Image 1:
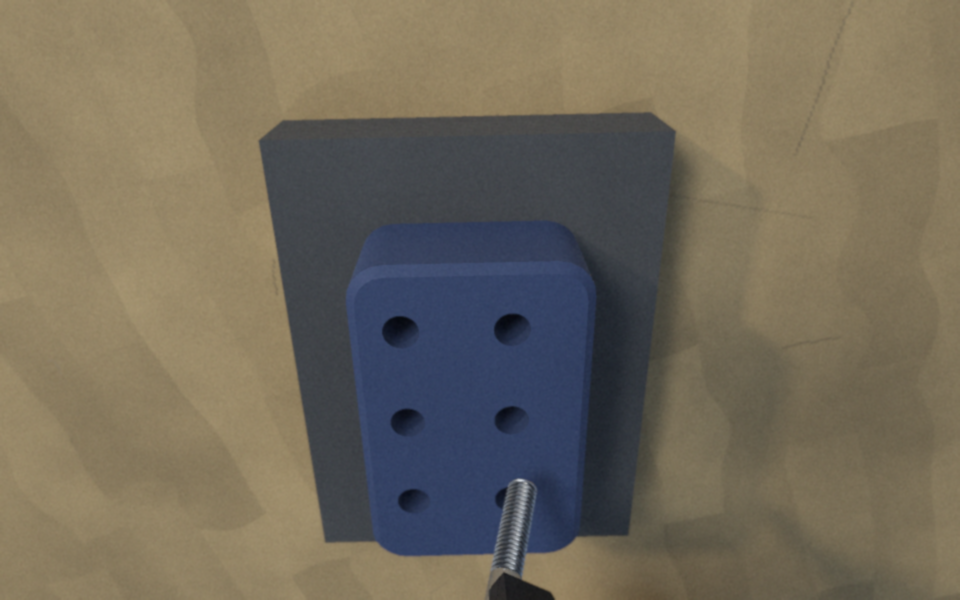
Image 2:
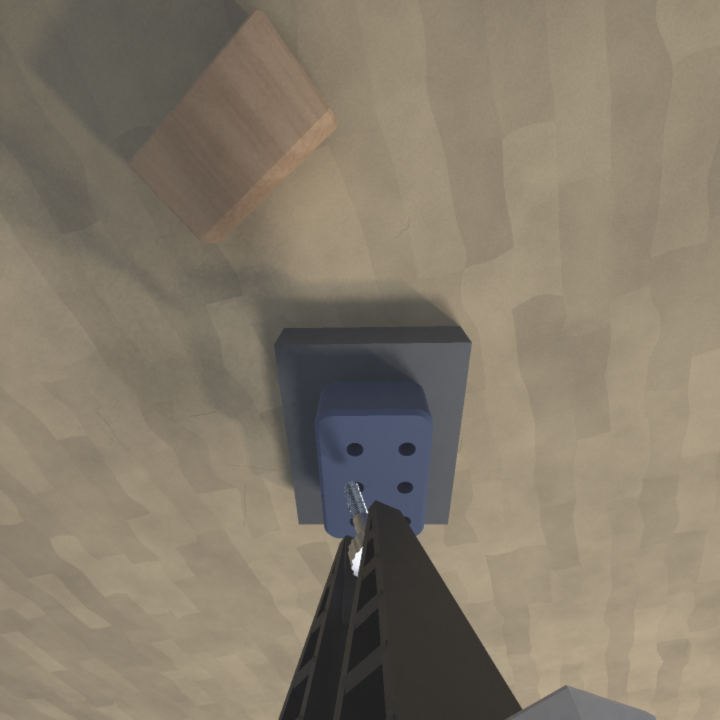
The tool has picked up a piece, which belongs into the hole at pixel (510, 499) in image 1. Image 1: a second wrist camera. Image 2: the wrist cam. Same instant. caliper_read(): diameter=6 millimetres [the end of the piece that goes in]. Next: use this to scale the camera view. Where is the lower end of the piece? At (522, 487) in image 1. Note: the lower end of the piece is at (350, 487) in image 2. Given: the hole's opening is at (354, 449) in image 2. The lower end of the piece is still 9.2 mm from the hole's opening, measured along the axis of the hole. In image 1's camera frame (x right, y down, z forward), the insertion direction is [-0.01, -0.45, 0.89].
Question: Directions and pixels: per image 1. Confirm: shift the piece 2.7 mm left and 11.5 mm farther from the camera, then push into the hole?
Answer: No. Tilt the piece's back end 14.2° right and 11.1° closer to the camera, pivoting on its tip. Then make that move, and push it straight in.
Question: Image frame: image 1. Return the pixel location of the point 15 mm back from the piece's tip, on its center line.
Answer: (510, 554)
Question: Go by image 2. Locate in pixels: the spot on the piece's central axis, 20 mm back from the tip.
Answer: (361, 520)
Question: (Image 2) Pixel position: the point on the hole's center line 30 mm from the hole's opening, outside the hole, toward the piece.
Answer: (352, 509)
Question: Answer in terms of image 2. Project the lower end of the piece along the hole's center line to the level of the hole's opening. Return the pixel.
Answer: (351, 471)
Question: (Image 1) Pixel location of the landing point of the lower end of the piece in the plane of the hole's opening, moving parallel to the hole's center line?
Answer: (519, 457)
